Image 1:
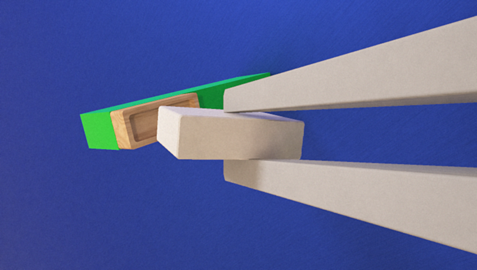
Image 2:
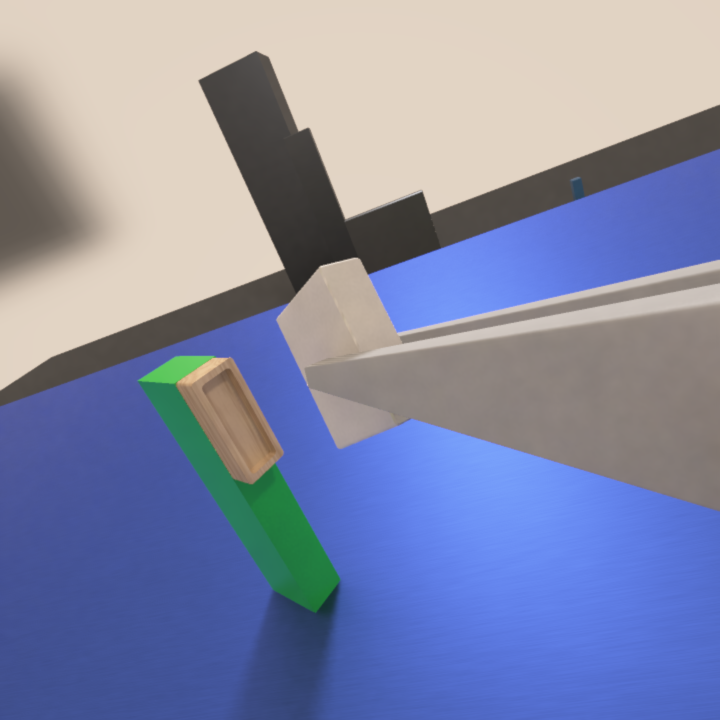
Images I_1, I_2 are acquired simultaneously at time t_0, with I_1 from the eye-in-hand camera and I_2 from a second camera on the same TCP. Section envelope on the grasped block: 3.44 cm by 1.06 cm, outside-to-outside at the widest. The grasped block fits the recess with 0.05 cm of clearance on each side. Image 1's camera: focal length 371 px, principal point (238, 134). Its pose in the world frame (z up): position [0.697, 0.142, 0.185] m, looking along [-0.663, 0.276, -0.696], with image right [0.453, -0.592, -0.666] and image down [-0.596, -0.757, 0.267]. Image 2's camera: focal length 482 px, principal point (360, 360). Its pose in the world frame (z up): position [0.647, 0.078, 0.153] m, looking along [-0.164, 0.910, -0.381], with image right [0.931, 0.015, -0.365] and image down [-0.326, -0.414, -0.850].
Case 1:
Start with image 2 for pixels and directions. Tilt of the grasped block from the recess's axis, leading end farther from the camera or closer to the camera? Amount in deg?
18° farther

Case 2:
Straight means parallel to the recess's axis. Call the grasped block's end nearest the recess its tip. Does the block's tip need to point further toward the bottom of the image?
No

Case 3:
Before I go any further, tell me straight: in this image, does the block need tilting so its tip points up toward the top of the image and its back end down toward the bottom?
Yes

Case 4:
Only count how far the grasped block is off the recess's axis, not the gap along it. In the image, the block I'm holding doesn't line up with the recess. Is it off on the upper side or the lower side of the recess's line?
upper

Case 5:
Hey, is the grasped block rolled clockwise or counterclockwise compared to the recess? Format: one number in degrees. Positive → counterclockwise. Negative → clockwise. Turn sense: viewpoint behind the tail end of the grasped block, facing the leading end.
-15

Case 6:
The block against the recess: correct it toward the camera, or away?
away

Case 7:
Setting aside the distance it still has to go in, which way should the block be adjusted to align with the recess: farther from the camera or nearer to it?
Farther
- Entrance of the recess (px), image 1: (166, 118)
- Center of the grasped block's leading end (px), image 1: (212, 125)
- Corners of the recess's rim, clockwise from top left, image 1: (128, 115), (193, 98), (198, 122), (135, 142)
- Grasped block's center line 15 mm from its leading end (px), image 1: (230, 133)
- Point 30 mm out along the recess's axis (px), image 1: (212, 116)
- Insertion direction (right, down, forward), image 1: [-0.72, 0.00, 0.69]
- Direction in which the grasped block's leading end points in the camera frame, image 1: [-0.38, -0.15, 0.91]
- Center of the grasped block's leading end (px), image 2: (324, 376)
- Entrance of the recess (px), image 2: (241, 422)
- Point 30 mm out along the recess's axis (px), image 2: (300, 431)
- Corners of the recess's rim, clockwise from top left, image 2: (200, 387), (229, 366), (277, 452), (252, 475)
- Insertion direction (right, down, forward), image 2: [-0.72, 0.00, 0.69]
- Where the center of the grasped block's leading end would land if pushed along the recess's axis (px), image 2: (215, 372)
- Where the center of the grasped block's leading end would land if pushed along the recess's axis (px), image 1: (129, 128)
